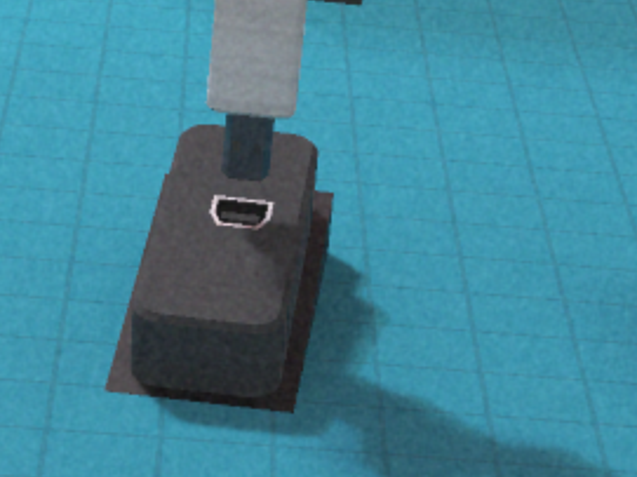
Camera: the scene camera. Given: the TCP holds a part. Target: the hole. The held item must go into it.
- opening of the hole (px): (240, 212)
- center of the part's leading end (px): (245, 173)
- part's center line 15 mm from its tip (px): (253, 87)
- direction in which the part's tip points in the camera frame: [-0.11, 0.89, 0.43]
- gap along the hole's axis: 7.0 mm
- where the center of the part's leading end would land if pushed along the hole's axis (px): (242, 209)
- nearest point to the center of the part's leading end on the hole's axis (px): (243, 176)
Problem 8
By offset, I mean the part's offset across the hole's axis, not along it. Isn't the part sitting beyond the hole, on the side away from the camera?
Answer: Yes
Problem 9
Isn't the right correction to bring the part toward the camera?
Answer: Yes
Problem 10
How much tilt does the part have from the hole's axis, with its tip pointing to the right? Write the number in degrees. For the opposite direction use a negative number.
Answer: -1
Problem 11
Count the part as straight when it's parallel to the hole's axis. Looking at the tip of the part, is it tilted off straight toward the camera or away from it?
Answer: Toward
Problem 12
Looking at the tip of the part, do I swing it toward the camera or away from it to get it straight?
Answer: Away
